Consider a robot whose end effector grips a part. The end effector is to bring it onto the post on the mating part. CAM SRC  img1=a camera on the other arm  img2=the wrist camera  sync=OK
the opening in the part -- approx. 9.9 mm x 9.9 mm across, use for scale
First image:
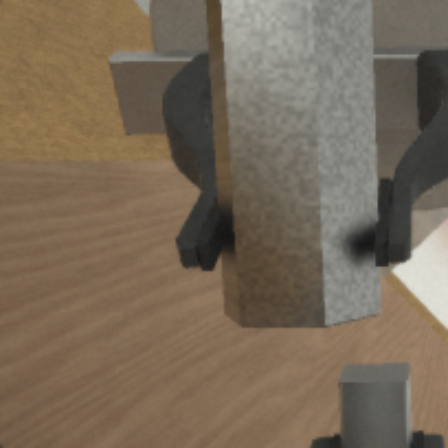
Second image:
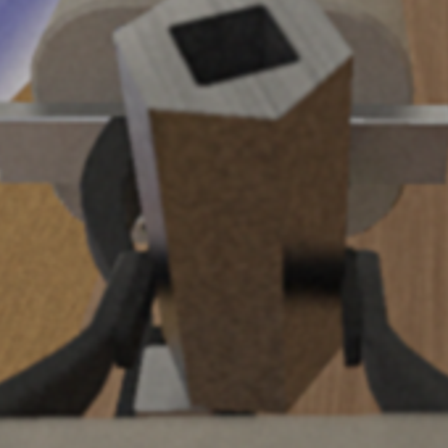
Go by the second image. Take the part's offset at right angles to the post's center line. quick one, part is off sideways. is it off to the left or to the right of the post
to the right

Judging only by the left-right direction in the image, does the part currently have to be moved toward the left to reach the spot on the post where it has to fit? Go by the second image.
Yes

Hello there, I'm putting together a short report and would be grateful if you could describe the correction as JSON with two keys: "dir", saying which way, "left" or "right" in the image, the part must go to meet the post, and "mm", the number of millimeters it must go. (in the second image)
{"dir": "left", "mm": 9.6}

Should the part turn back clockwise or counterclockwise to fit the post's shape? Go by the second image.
clockwise

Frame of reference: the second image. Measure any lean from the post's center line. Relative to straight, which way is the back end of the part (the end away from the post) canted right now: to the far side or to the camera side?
Camera side

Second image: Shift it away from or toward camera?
Away
